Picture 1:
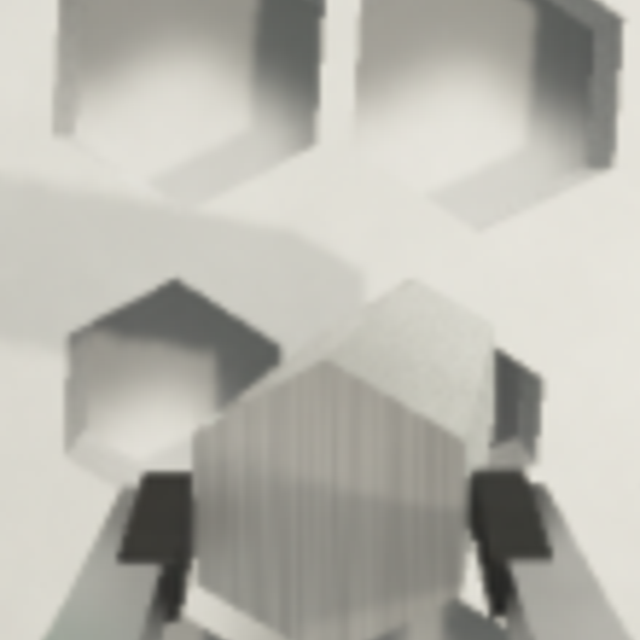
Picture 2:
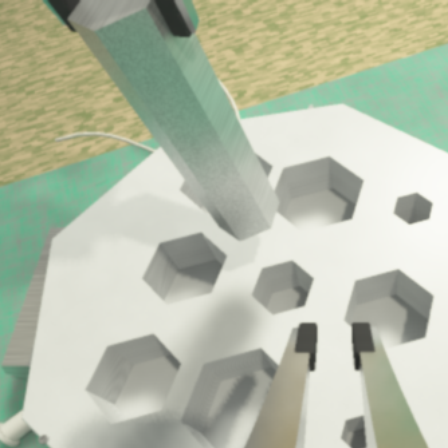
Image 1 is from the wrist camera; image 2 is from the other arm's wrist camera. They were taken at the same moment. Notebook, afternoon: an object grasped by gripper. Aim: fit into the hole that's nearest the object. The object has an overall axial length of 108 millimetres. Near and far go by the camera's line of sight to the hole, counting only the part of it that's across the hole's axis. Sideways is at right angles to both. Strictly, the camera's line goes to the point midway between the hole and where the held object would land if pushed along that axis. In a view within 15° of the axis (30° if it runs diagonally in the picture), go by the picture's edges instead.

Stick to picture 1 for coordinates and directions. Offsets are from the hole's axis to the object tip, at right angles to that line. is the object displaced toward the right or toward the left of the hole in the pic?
toward the left
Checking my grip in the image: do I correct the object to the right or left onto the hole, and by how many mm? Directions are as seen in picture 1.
Right, 15 mm
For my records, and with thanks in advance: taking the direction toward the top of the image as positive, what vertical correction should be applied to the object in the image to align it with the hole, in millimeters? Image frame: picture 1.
-17 mm
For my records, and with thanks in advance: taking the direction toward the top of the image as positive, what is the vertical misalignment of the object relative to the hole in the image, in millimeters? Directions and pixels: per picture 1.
+17 mm
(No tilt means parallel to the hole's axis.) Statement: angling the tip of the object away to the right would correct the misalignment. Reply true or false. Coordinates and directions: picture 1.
false
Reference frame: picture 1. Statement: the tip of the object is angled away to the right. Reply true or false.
true
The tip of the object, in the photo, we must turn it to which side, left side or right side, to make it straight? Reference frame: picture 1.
left
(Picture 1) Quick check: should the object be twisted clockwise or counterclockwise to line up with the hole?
clockwise
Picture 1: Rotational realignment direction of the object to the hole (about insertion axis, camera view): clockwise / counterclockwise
clockwise
